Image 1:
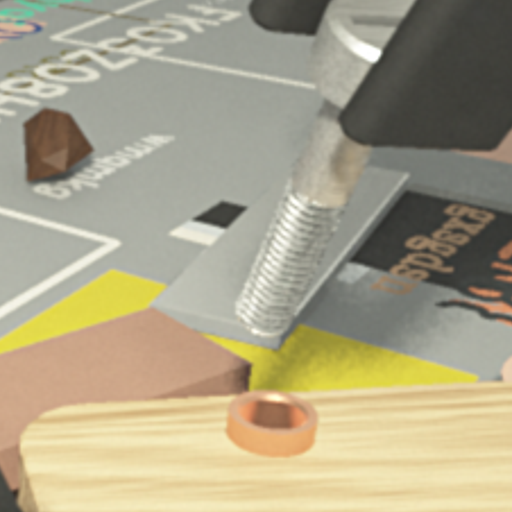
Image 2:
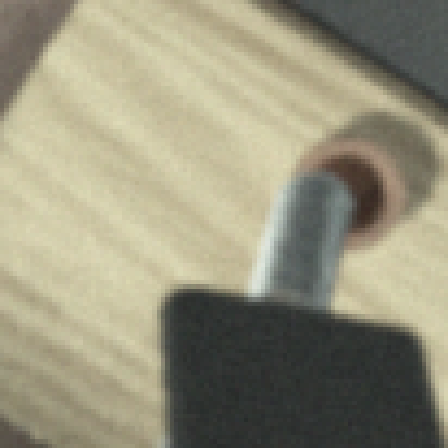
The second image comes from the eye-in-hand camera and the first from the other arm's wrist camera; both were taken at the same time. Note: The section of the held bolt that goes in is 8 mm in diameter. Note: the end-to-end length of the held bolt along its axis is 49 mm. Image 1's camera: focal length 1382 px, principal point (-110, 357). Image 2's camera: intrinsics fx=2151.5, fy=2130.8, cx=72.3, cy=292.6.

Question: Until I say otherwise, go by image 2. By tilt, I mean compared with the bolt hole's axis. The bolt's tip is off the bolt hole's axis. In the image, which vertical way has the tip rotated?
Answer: Up
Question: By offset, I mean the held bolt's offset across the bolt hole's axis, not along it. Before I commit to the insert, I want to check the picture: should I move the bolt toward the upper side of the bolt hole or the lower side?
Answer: Move it toward the lower side in the picture.
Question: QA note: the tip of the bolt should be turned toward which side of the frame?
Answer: Left
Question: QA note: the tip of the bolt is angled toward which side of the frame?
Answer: Right
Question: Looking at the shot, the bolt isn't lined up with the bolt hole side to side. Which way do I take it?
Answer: Right
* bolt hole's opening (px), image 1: (273, 411)
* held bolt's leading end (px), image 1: (262, 316)
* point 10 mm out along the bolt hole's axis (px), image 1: (280, 351)
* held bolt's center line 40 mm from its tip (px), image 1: (366, 87)
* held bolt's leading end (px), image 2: (314, 203)
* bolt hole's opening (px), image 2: (346, 196)
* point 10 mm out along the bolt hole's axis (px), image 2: (348, 207)
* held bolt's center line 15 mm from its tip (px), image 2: (296, 275)
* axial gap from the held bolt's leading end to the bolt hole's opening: 16 mm
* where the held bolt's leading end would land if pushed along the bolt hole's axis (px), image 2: (313, 185)
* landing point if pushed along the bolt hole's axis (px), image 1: (250, 416)
